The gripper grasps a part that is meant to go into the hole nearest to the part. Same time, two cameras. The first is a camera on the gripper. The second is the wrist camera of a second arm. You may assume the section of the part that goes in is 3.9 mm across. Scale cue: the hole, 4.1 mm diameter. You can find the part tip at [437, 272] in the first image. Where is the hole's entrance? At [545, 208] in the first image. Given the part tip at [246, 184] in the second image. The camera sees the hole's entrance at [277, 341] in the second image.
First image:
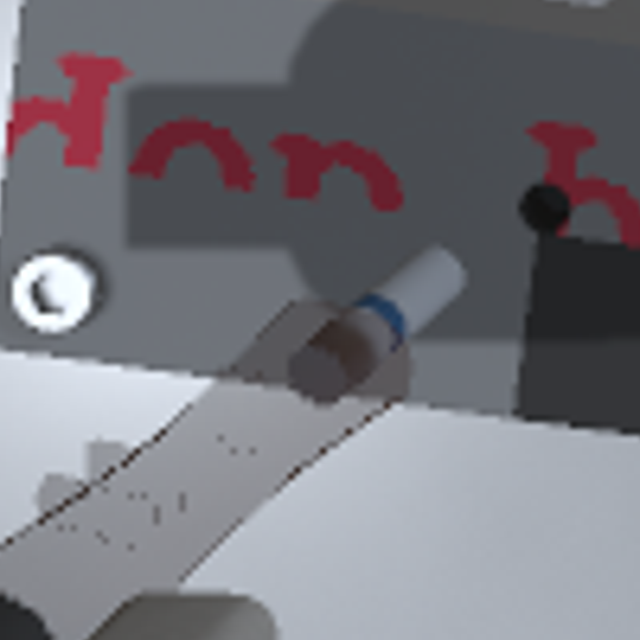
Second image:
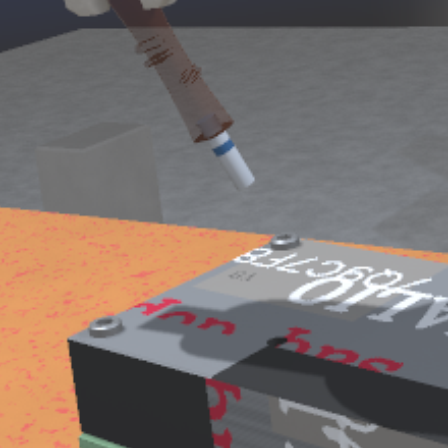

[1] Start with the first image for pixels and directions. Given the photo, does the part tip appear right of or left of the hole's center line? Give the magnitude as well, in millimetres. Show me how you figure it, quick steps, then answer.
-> Leading end at [437, 272], hole at [545, 208]
Gap along the axis ≈ 30.2 mm
Pushed straight in, it lands at [512, 207]
Its miss has a component of 33.2 px left
Scale that way ≈ 13.01 px/mm
Offset = 33.2 / 13.01 = 2.6 mm
Answer: left, 2.6 mm

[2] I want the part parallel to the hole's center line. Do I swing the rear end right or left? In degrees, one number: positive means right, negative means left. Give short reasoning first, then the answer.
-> Leading end at [437, 272]
30 mm back along its center line: [161, 510]
If it were straight, that would be at [323, 372]
The difference has a component of 180.9 px left
At about 19.95 px/mm, that's 180.9 / 19.95 = 9.1 mm
Its rear end leans asin(9.1 / 30) = 18° that way, so its leading end points right
Answer: 18

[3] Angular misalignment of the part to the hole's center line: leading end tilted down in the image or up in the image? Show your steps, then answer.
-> Leading end at [437, 272]
30 mm back along its center line: [161, 510]
If it were straight, that would be at [323, 372]
The difference has a component of 147.3 px down in the image
At about 19.23 px/mm, that's 147.3 / 19.23 = 7.7 mm
Its rear end leans asin(7.7 / 30) = 15° that way, so its leading end points up in the image
Answer: up
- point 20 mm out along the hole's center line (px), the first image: [503, 248]
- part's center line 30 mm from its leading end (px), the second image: [162, 47]
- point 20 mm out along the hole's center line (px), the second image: [263, 238]
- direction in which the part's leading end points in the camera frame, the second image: [0.50, 0.85, 0.17]
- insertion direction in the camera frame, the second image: [0.12, 0.98, 0.14]
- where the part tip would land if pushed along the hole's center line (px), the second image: [266, 339]

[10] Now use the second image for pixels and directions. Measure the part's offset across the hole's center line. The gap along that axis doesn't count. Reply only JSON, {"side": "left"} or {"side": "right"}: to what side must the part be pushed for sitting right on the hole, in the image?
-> {"side": "right"}
